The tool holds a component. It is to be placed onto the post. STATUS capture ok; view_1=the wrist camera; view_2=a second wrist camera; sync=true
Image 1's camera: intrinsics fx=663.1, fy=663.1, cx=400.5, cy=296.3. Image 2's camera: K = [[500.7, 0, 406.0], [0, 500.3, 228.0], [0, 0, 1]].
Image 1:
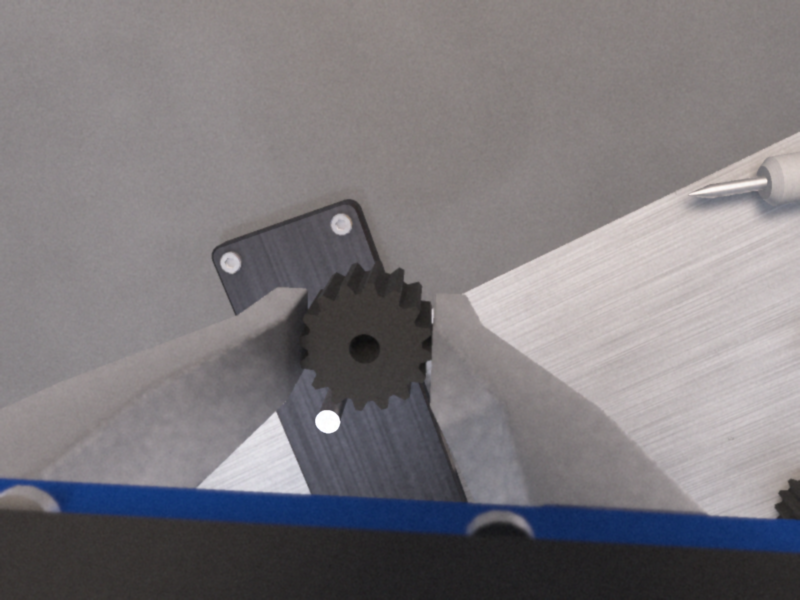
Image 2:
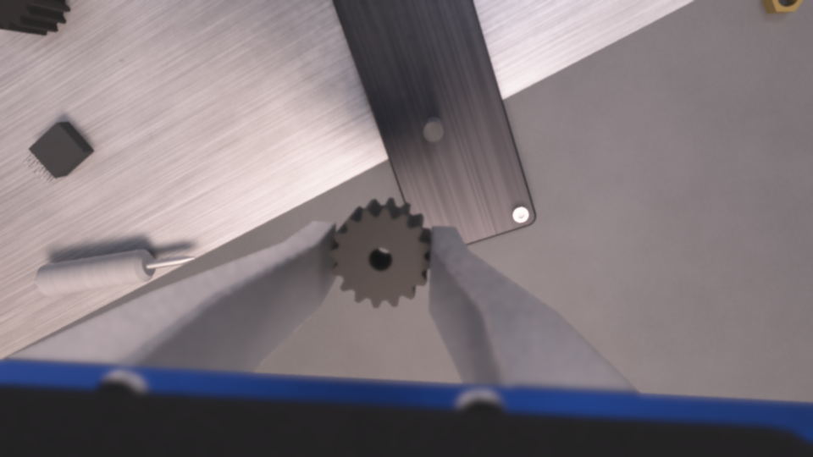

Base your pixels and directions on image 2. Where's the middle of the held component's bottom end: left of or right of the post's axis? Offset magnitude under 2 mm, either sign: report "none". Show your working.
Leading end at (386,242), post at (433,132)
Gap along the axis ≈ 12.0 mm
Pushed straight on, it lands at (390,231)
Its miss has a component of 42.6 px left
Scale that way ≈ 3.5 px/mm
Offset = 42.6 / 3.5 = 12.2 mm
Answer: Left
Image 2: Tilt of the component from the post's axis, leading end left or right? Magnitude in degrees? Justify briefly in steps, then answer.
Leading end at (386,242)
10 mm back along its center line: (383,252)
If it were straight, that would be at (383,253)
The difference has a component of 0.0 px right
At about 3.97 px/mm, that's 0.0 / 3.97 = 0.0 mm
Its rear end leans asin(0.0 / 10) = 0° that way
Answer: 0°
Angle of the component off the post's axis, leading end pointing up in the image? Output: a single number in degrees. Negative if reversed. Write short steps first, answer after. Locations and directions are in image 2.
Leading end at (386,242)
10 mm back along its center line: (383,252)
If it were straight, that would be at (383,253)
The difference has a component of 1.3 px up in the image
At about 3.8 px/mm, that's 1.3 / 3.8 = 0.3 mm
Its rear end leans asin(0.3 / 10) = 2° that way, so its leading end points down in the image
Answer: -2
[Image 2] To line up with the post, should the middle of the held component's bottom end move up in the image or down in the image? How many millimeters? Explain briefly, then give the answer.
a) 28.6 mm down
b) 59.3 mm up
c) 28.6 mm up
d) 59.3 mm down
Leading end at (386,242), post at (433,132)
Gap along the axis ≈ 12.0 mm
Pushed straight on, it lands at (390,231)
Its miss has a component of 99.4 px down in the image
Scale that way ≈ 3.47 px/mm
Offset = 99.4 / 3.47 = 28.6 mm
Answer: c
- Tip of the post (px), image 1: (327,421)
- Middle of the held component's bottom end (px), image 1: (373,319)
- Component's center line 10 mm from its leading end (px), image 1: (368,336)
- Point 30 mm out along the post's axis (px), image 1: (302,490)
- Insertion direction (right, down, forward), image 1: [0.06, -0.25, 0.97]
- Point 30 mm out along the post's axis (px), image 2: (433,141)
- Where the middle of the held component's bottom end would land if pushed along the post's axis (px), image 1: (378,304)
